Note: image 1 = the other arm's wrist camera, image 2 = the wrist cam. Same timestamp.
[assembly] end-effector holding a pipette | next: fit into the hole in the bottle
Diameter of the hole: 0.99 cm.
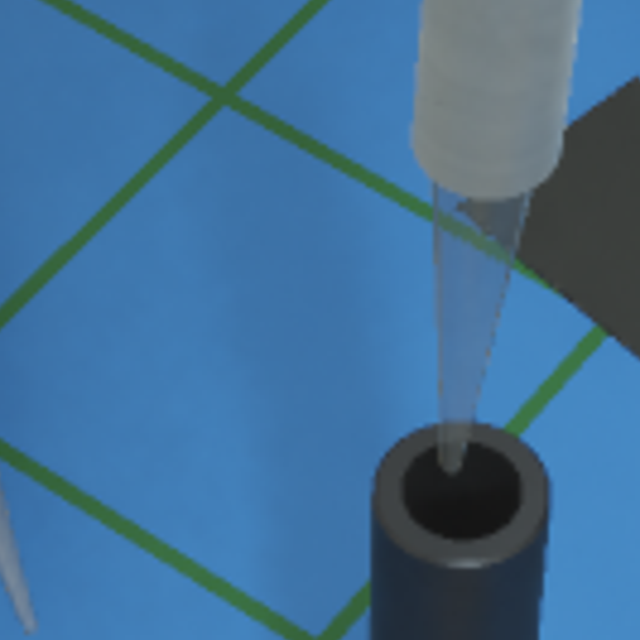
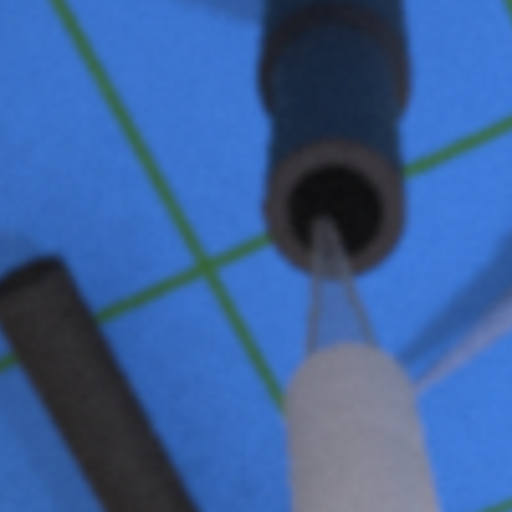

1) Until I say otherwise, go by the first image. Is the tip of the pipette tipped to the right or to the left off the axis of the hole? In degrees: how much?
Left, 2°

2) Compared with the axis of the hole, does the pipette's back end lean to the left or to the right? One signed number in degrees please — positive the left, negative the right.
-2

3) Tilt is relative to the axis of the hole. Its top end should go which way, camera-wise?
Away from the camera.

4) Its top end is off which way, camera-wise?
Toward the camera.

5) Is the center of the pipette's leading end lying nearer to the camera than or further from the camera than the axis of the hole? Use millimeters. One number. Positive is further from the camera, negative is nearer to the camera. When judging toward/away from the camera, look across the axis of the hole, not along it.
0.7

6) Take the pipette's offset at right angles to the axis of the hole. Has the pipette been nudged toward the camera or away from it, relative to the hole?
Away from it
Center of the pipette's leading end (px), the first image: (451, 465)
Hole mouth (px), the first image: (461, 490)
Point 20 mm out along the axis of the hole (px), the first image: (470, 339)
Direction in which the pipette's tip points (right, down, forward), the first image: [-0.01, 0.51, 0.86]
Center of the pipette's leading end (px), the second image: (323, 224)
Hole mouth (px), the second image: (335, 212)
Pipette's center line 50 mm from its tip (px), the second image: (355, 447)
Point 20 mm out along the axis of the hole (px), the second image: (335, 287)
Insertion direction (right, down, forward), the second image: [-0.04, -0.56, 0.83]
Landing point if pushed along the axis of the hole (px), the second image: (323, 216)
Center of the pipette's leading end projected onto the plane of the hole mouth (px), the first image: (450, 482)

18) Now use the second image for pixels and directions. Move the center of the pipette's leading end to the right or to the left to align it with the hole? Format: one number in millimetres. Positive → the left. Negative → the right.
-1.1

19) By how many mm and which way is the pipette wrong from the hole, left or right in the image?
1.1 mm left
